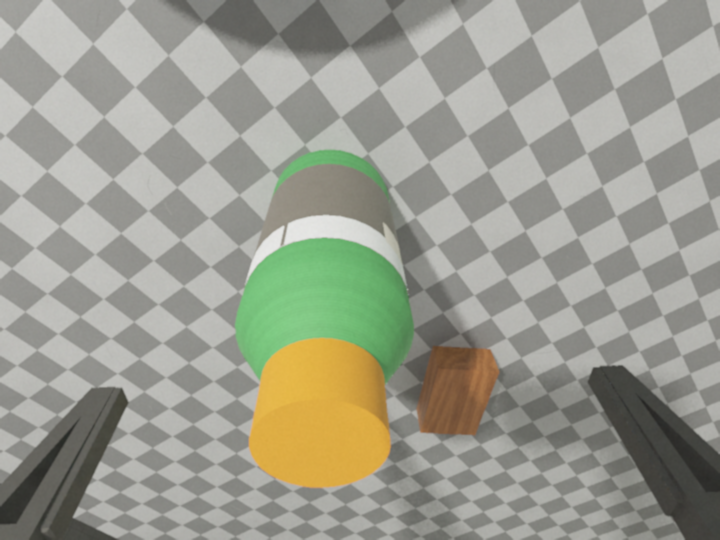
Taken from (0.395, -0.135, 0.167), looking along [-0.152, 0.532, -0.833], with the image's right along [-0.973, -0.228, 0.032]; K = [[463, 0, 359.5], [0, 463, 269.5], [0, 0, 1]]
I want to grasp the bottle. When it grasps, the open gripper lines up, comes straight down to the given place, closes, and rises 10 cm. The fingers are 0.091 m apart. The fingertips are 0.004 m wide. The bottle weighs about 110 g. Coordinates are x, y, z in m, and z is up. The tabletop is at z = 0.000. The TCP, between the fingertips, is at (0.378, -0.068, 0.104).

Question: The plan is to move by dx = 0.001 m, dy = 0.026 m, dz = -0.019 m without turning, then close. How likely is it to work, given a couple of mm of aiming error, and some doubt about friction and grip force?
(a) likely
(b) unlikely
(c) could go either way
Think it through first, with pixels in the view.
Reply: Open fingertips: (156, 404) and (506, 389)
Their height above the table: 0.084 m
Way in: clear.
The fingers overlap it by 0.025 m from their tips.
They meet a corner or a slope.
That's too steep for friction to hold.
Answer: b
